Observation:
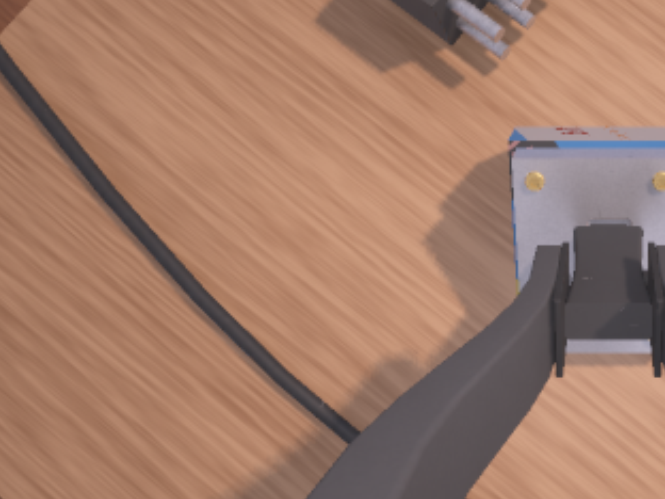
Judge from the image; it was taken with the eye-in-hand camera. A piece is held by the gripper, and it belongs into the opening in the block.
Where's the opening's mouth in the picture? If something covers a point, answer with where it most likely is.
[609, 231]

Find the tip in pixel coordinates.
[608, 232]

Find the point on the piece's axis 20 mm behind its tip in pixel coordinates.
[608, 264]

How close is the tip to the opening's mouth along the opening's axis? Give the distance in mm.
2 mm

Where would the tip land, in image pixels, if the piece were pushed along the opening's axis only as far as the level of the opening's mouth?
[608, 230]

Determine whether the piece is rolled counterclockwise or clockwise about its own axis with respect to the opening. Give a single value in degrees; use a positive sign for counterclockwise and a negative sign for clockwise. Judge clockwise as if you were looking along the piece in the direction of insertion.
0

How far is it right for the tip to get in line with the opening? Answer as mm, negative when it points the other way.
0
